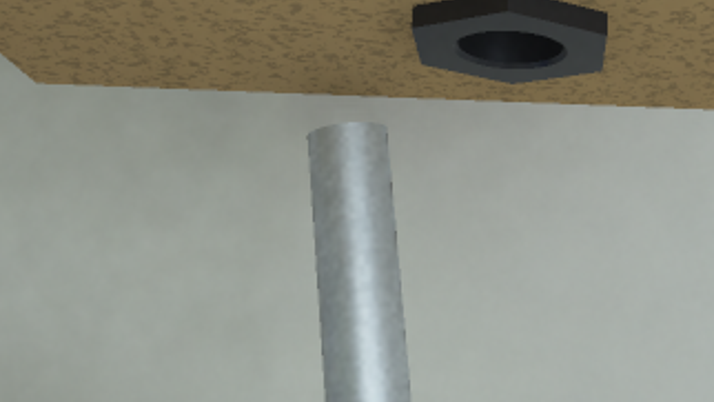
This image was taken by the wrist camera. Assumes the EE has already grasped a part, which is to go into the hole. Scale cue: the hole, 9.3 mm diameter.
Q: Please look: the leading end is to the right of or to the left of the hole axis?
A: Left

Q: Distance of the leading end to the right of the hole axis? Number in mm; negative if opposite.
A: -14.9

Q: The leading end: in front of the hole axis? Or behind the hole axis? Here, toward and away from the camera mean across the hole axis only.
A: Behind

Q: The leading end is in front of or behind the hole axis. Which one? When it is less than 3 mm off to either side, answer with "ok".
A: Behind
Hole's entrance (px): (510, 50)
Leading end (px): (347, 132)
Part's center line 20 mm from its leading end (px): (362, 329)
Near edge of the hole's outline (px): (515, 32)
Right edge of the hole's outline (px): (562, 54)
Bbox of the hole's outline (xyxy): [457, 32, 562, 67]
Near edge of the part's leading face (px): (346, 122)
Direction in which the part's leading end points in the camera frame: [-0.12, -0.93, 0.35]
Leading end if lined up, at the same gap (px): (509, 71)
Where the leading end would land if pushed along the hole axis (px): (349, 115)
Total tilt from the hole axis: 10°
